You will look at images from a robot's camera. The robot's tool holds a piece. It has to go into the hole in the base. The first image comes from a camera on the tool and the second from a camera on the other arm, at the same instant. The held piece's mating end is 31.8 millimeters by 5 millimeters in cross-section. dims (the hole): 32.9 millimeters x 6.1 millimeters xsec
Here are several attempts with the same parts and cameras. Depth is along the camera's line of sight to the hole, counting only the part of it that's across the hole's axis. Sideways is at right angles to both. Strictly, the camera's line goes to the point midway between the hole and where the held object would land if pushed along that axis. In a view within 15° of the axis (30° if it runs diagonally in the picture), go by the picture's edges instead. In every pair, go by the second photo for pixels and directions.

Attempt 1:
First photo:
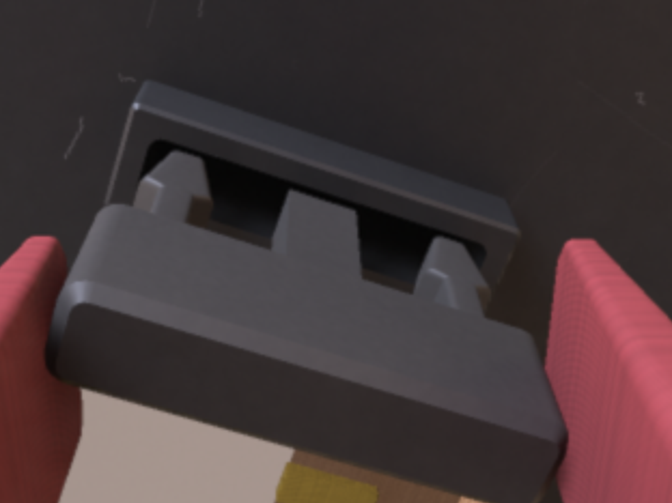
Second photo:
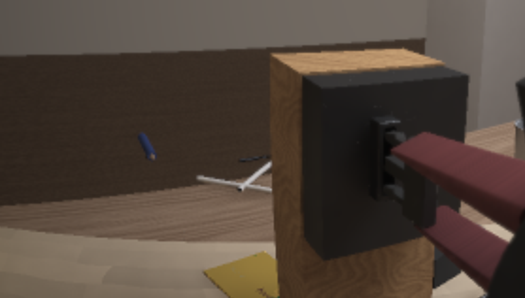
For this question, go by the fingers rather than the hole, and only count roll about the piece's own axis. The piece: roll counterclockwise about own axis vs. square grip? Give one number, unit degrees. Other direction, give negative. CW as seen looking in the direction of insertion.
-19
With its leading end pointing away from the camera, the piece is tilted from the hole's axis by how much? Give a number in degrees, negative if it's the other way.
0
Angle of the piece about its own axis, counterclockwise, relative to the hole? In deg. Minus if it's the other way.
0
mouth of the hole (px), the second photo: [389, 162]
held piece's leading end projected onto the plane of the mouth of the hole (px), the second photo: [389, 162]

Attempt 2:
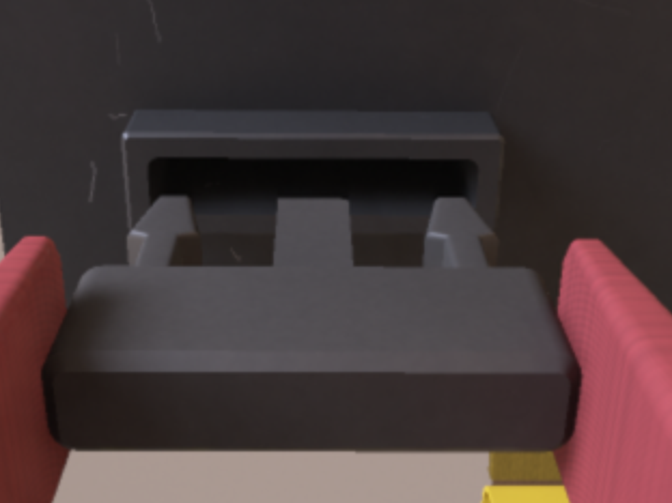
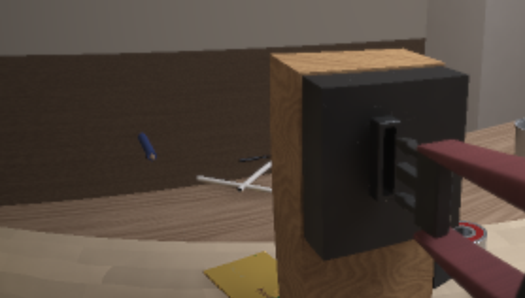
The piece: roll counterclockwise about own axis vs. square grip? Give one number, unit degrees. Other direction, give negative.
0
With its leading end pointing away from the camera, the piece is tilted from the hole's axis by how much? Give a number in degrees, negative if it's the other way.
0
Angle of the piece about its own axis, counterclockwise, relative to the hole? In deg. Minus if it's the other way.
0
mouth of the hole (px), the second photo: [389, 162]
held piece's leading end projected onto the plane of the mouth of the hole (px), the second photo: [389, 162]

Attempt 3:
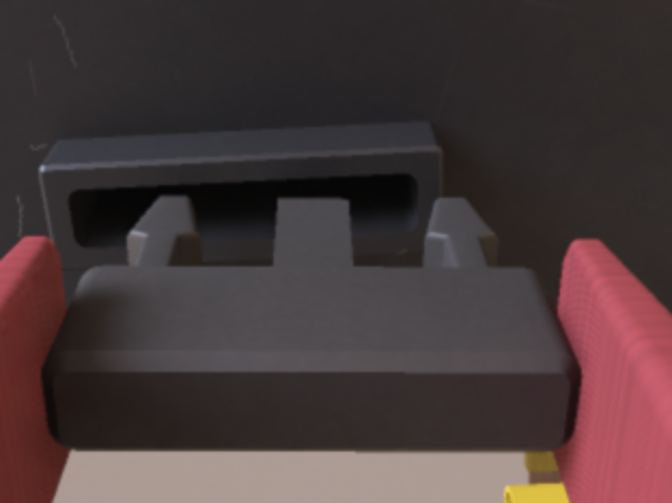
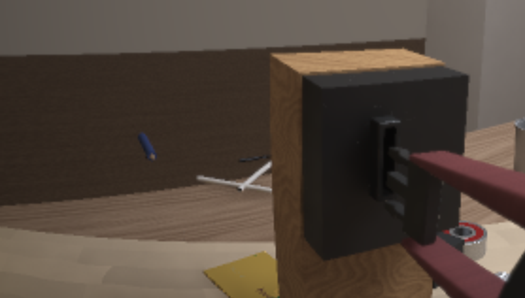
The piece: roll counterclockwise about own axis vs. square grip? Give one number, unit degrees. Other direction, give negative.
0
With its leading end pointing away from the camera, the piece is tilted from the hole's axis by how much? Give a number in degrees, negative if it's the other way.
0
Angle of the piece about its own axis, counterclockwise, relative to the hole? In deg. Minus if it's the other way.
-3
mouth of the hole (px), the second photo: [389, 162]
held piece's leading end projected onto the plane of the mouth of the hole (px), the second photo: [388, 175]
